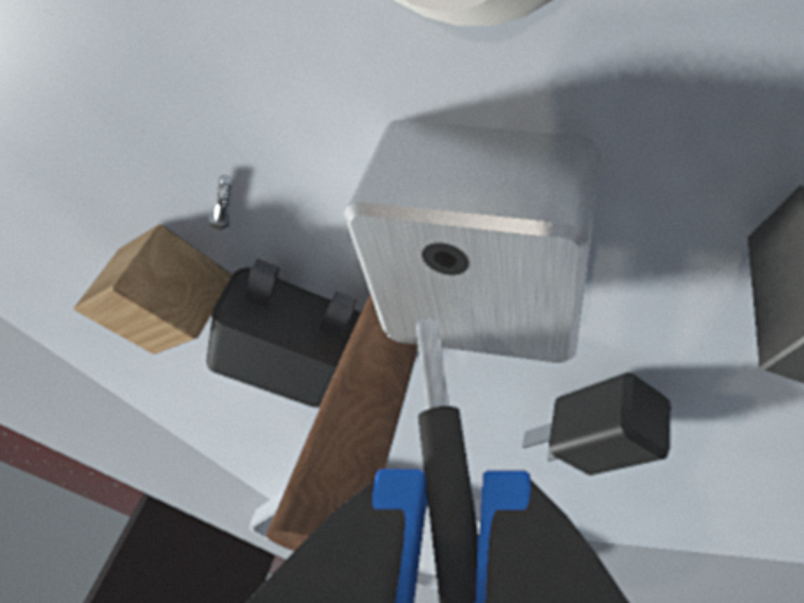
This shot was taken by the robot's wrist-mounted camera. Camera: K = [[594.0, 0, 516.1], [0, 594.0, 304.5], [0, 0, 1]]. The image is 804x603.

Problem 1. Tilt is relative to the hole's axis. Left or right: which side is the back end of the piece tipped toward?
Right
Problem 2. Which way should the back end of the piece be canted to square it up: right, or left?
It should be canted left.
